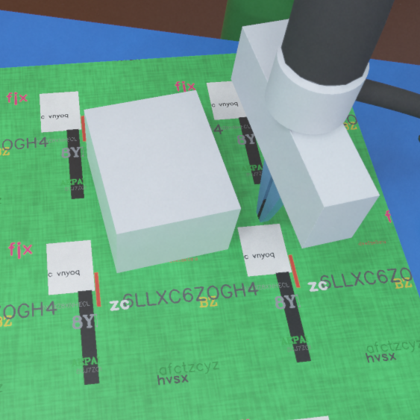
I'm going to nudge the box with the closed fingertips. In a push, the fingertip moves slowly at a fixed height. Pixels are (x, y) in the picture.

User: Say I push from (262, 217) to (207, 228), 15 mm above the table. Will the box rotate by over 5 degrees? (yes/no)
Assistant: yes

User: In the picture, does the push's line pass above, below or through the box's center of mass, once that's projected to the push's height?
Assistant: Below it

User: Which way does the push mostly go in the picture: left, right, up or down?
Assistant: left
